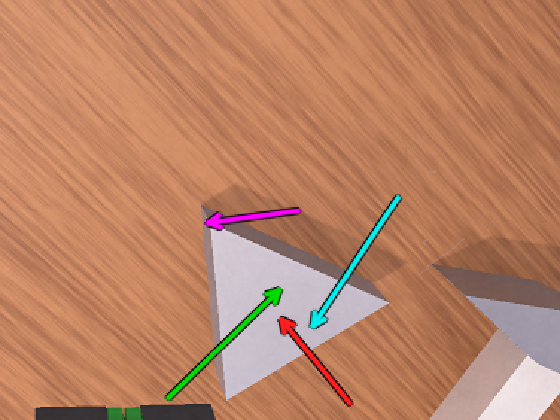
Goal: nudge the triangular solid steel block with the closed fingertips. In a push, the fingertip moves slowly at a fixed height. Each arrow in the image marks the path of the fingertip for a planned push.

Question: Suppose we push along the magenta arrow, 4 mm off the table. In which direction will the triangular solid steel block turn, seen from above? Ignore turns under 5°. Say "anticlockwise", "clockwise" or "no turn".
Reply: anticlockwise
